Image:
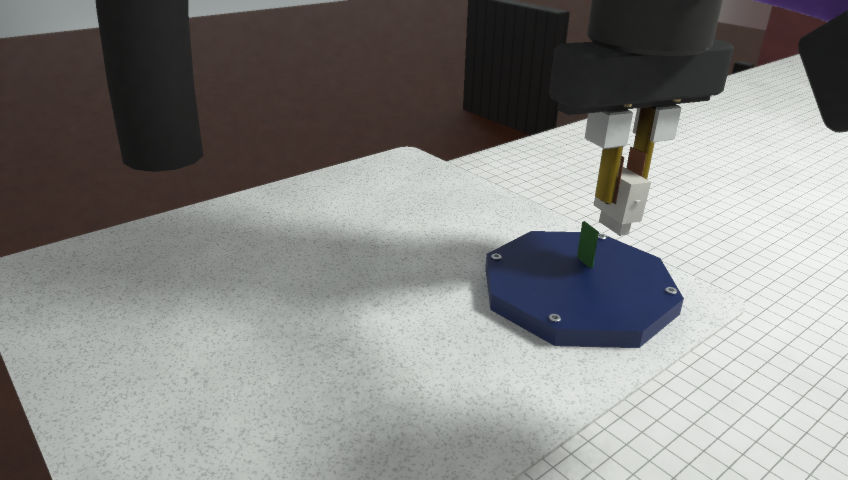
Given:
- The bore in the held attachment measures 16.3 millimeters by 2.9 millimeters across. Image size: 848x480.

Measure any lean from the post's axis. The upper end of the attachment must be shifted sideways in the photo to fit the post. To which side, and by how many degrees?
Left, 3°
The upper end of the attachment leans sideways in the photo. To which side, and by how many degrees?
Right, 3°
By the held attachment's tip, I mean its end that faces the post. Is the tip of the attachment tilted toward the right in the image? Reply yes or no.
no
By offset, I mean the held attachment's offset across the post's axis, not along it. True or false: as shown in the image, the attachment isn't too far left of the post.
True
